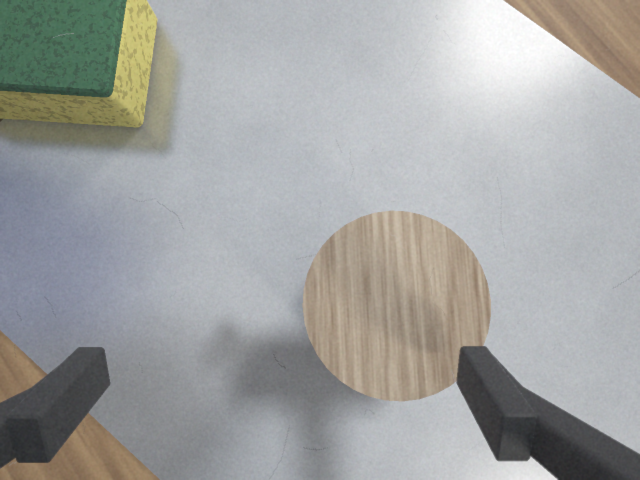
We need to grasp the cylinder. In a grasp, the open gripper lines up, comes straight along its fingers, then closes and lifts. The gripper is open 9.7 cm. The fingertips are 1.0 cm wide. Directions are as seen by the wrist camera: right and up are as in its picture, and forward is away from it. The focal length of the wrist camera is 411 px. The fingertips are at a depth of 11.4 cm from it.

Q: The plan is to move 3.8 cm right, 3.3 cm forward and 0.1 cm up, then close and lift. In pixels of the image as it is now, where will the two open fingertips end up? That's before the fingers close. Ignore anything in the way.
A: (261, 333) and (532, 333)

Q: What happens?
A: It's held firmly, and lifts cleanly.
